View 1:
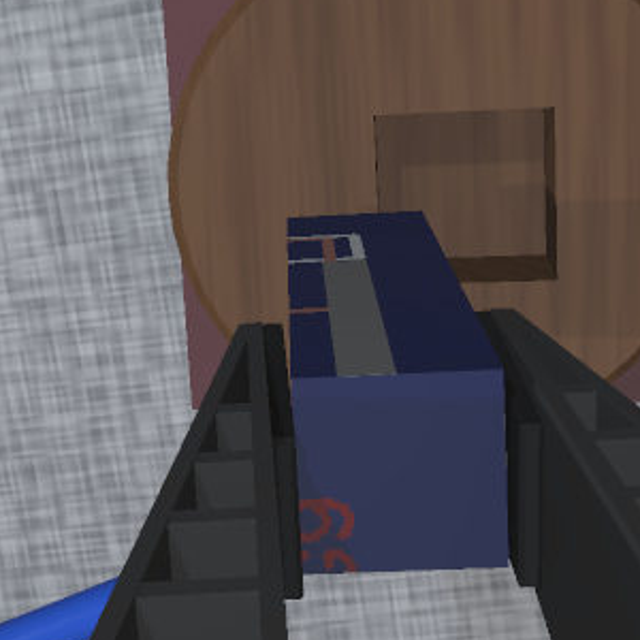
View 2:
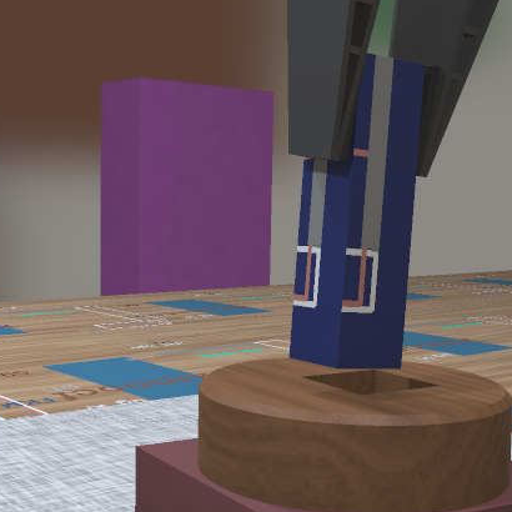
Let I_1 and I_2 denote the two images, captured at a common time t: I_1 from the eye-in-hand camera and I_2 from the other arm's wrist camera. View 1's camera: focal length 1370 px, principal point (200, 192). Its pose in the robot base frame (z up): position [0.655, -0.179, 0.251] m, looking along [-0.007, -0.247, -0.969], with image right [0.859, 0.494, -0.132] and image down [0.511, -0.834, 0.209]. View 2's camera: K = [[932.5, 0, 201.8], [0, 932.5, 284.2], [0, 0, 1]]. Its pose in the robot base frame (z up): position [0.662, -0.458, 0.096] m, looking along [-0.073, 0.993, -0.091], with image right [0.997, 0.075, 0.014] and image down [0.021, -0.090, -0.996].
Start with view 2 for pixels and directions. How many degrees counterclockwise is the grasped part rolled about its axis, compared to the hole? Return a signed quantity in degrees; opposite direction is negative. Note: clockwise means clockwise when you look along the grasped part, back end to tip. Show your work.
Across its tip, its midline runs from (312, 363) to (374, 363)
Matched to the hole, that would run from (312, 363) to (374, 363)
So it's rolled about 0°
=> 0
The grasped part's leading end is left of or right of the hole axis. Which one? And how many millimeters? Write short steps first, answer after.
Tip at (344, 363), hole at (369, 381)
Gap along the axis ≈ 7.7 mm
Pushed straight in, it lands at (343, 393)
Its miss has a component of 25.4 px left
Scale that way ≈ 3.95 px/mm
Offset = 25.4 / 3.95 = 6.4 mm
=> 6.4 mm left
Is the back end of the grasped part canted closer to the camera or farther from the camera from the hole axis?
Farther
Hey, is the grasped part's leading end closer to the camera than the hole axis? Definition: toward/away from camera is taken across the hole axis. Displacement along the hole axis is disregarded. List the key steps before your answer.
View 2: tip at (344, 363), hole at (369, 381)
View 1: tip at (357, 279), hole at (465, 198)
Let g be the gap along the axis, d the offset away from view 2's camera, and s the offset to the right in view 2
s ≈ -6.4 mm
In view 2 it looks 4.1 mm out along the axis: 0.98 g + 0.19 d = 4.1
In view 1 it looks -18.1 mm across the axis (right is positive): 0.78 d + 0.62 s = -18.1
Solving: g = 7.7 mm, d = -18.1 mm
=> Yes
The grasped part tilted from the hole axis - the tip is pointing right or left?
Left
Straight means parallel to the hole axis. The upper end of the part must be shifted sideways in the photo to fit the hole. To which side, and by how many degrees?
Left, 3°
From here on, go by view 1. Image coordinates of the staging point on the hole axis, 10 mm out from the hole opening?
(469, 213)
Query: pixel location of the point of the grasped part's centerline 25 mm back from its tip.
(367, 327)
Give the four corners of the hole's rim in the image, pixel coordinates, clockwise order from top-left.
(373, 115), (554, 107), (557, 280), (380, 285)
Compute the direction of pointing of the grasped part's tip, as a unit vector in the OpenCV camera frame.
[0.06, -0.18, 0.98]
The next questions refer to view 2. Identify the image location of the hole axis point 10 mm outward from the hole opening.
(370, 344)
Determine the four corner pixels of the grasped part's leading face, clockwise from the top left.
(289, 357), (350, 358), (400, 368), (337, 368)
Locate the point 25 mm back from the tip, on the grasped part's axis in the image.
(351, 262)
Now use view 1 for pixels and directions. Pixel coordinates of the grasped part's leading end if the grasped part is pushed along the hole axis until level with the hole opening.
(358, 265)
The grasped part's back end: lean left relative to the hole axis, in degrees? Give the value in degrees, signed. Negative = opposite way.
-4
